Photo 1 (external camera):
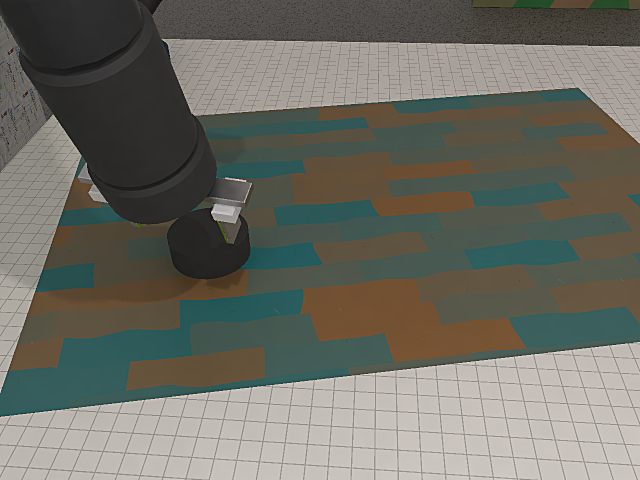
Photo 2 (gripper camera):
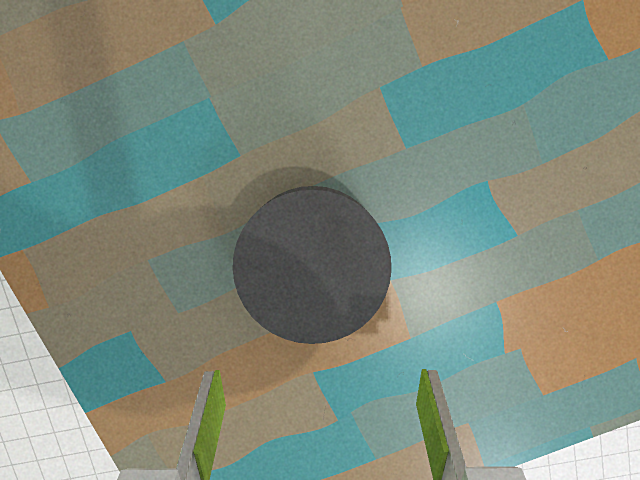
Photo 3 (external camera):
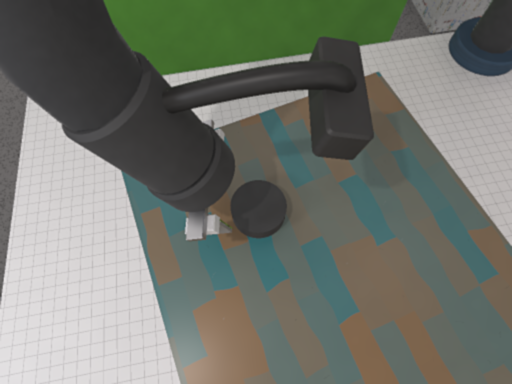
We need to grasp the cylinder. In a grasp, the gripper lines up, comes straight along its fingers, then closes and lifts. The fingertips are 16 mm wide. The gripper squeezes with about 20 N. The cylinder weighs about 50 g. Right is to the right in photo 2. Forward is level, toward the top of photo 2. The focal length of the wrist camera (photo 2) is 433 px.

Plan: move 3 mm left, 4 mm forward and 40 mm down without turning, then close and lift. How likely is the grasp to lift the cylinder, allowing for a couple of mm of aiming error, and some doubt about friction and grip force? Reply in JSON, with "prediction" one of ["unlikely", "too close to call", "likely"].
{"prediction": "unlikely"}

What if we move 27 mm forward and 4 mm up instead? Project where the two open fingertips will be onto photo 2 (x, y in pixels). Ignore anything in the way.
(216, 312) and (425, 311)

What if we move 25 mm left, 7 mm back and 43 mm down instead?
(185, 350) and (333, 349)

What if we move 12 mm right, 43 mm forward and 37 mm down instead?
(270, 234) and (432, 233)

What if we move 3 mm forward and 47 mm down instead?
(247, 322) and (393, 321)

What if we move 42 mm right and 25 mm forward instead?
(356, 312) and (558, 311)

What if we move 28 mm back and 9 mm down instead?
(231, 448) and (409, 447)
